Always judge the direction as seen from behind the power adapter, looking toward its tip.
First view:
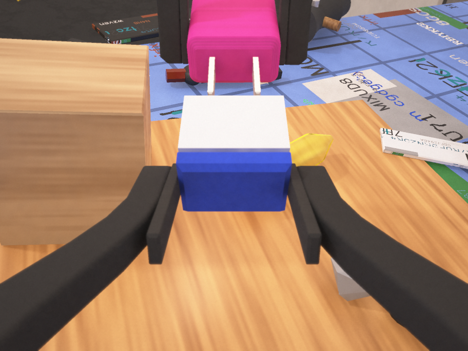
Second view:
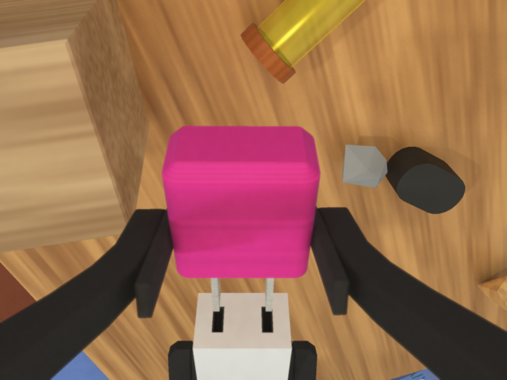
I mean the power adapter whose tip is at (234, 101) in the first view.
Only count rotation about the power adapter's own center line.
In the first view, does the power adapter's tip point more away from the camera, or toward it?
toward
